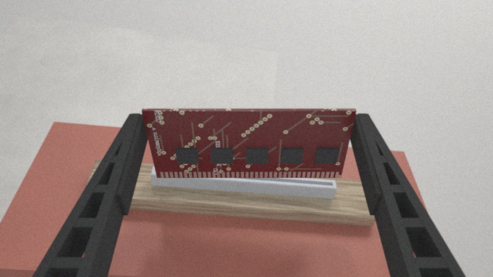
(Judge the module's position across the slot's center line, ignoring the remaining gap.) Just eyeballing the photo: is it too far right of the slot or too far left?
It's too far right.

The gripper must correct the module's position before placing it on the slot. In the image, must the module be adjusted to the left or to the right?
To the left

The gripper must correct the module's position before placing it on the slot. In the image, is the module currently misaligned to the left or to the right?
To the right

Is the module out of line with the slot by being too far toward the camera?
Yes

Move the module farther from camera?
Yes

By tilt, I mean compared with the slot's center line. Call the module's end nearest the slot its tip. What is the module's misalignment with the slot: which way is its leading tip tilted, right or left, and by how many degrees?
Right, 7 degrees

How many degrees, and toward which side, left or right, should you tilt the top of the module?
7 degrees, right

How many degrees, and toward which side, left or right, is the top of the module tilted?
7 degrees, left
